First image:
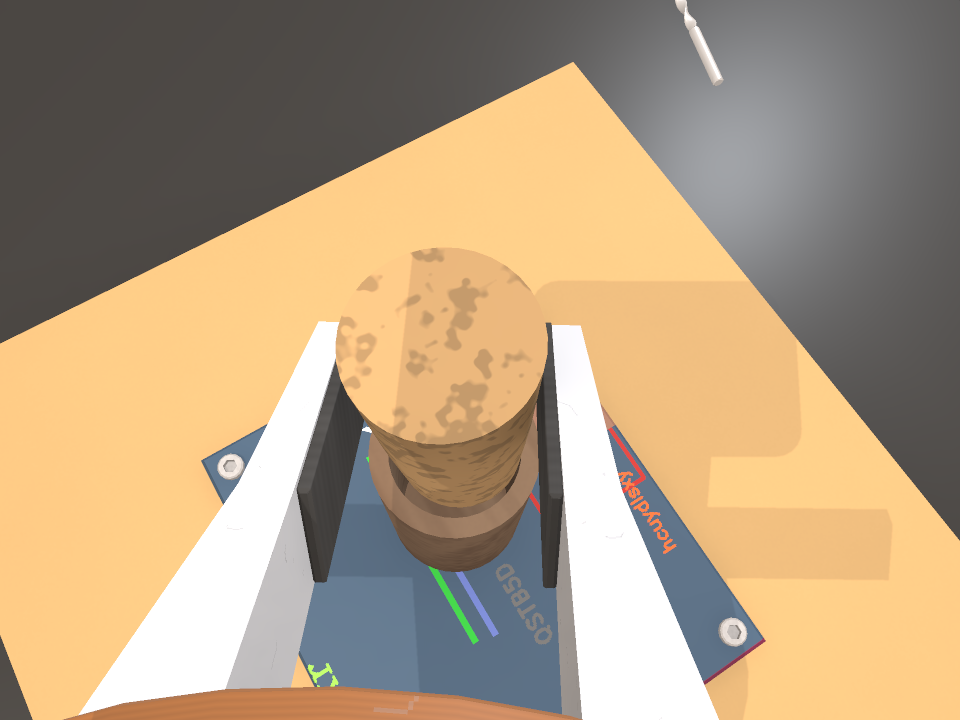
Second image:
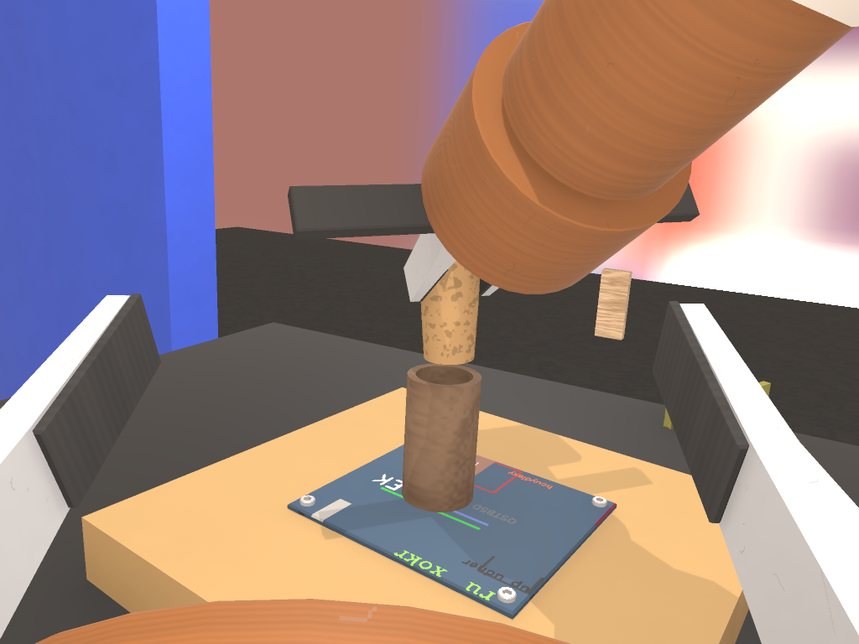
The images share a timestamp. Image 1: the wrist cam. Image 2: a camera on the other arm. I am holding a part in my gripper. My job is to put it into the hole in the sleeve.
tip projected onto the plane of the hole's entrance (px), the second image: [447, 375]
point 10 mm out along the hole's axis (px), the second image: [445, 350]

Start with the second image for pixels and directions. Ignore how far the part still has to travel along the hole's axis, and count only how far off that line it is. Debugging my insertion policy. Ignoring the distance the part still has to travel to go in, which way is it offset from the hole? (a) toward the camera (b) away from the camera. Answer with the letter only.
a

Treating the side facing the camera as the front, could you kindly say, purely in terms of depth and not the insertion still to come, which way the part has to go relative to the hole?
Toward the back
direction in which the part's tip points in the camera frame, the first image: [0.02, 0.37, 0.93]
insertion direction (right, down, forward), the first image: [-0.02, 0.37, 0.93]

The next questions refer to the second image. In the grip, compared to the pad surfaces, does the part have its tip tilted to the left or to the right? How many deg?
0 degrees
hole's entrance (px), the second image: [444, 374]
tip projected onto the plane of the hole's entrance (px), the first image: [459, 457]
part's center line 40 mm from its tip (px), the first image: [444, 356]
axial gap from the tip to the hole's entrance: 0.77 cm
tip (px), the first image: [460, 446]

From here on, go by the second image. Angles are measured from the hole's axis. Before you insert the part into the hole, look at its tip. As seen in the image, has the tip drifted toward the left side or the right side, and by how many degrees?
The right side, 3 degrees

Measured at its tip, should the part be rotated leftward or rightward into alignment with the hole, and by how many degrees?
Leftward, 3°

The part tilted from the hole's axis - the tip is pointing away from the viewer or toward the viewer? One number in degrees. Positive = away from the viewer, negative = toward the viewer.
+1
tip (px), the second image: [448, 356]
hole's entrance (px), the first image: [454, 450]
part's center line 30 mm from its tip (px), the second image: [449, 281]

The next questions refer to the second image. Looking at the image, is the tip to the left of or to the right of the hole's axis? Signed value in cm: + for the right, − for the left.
+0.13

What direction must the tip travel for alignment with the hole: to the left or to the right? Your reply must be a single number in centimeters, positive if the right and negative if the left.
-0.13
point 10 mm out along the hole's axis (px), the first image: [454, 435]
